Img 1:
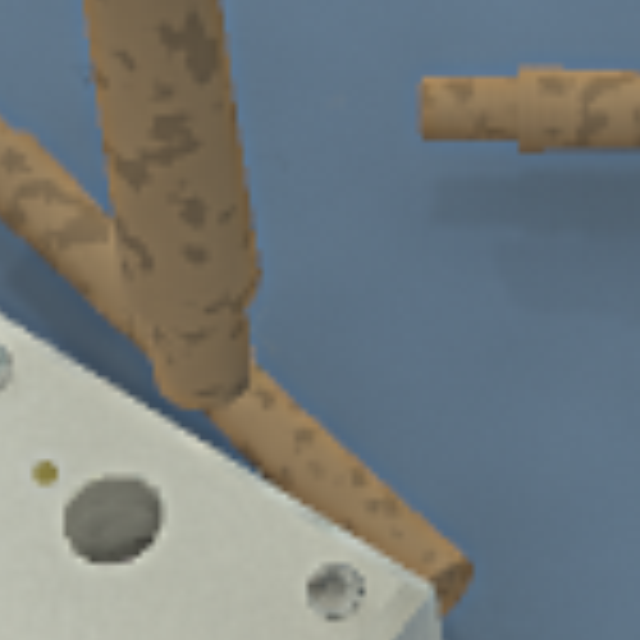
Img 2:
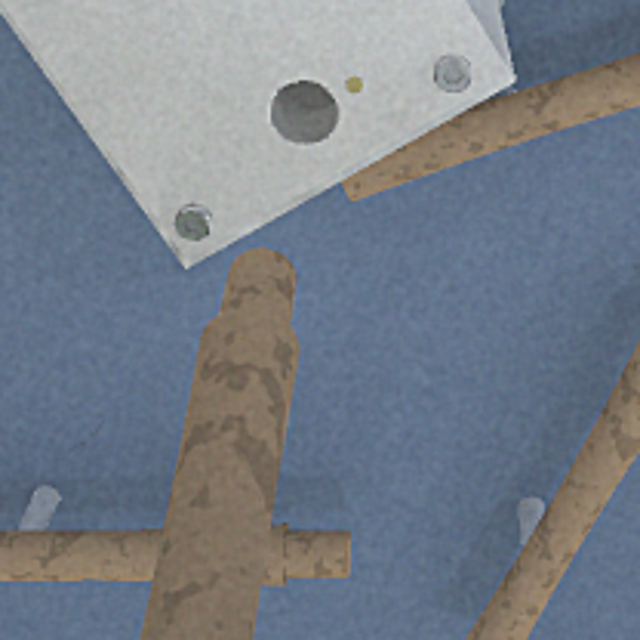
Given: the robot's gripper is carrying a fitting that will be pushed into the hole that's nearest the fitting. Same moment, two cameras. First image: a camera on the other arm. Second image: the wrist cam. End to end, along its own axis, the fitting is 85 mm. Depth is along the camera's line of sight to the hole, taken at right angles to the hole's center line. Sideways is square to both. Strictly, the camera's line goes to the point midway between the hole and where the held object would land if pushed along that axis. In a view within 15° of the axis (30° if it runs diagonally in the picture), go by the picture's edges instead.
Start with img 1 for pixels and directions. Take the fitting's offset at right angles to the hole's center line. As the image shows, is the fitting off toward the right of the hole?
Yes
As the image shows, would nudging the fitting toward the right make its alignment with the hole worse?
Yes
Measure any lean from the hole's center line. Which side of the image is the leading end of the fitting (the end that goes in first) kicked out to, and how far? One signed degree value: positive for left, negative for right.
6°
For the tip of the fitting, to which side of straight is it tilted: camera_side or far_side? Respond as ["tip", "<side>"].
["tip", "camera_side"]
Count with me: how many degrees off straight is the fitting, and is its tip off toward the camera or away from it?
2 degrees, toward the camera.
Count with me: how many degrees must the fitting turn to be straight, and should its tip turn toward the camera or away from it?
2 degrees, away from the camera.
